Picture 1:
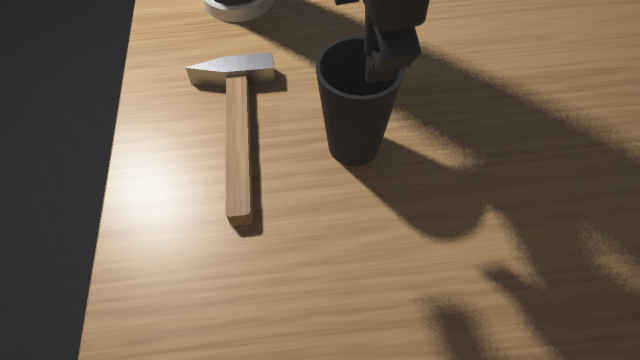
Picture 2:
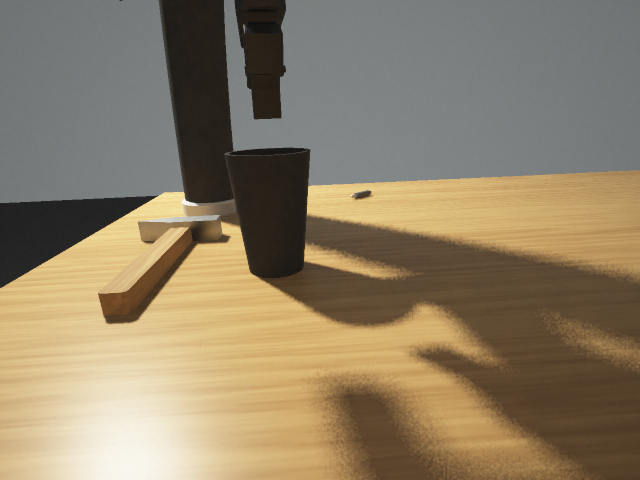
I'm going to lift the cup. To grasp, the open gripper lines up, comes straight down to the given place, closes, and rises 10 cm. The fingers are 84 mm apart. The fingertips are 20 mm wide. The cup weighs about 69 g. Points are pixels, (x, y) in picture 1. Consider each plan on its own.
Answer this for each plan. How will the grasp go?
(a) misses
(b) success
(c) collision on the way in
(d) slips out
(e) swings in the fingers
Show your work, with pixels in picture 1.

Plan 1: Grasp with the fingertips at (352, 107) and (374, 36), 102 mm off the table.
Way in: clear.
The fingers overlap it by 5 mm from their tips.
Width at the pads: 71 mm
Once gripped, the pads press on it head-on.
Weight: about 69 g
Center of mass: (356, 111), 4 mm horizontally from the middle of where it's gripped
The pads can hold that.
Answer: b

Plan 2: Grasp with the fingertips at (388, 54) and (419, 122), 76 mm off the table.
Way in: clear.
The fingers overlap it by 30 mm from their tips.
They meet a corner or a slope.
That's too steep for friction to hold.
Answer: d

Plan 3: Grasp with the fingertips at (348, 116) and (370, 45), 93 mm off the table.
Way in: clear.
The fingers overlap it by 13 mm from their tips.
Width at the pads: 71 mm
Once gripped, the pads press on it head-on.
Weight: about 69 g
Center of mass: (356, 111), 4 mm horizontally from the middle of where it's gripped
The pads can hold that.
Answer: b

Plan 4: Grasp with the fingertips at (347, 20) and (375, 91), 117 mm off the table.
Way in: clear.
Between the pads: nothing. They close 11 mm short of it.
Answer: a

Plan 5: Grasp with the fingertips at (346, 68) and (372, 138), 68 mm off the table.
Way in: clear.
The fingers overlap it by 39 mm from their tips.
Width at the pads: 72 mm
Once gripped, the pads press on it about 10° from head-on.
Weight: about 69 g
Center of mass: (356, 111), 0 mm horizontally from the middle of where it's gripped
The pads can hold that.
Answer: b

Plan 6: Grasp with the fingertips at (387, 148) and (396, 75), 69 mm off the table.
Way in: clear.
The fingers overlap it by 37 mm from their tips.
They meet a corner or a slope.
That's too steep for friction to hold.
Answer: d

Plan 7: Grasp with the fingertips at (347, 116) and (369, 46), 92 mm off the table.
Way in: clear.
The fingers overlap it by 15 mm from their tips.
Width at the pads: 71 mm
Once gripped, the pads press on it head-on.
Weight: about 69 g
Center of mass: (356, 111), 4 mm horizontally from the middle of where it's gripped
The pads can hold that.
Answer: b

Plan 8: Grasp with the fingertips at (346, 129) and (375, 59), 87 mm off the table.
Way in: a finger hits the cup at (366, 38).
Answer: c
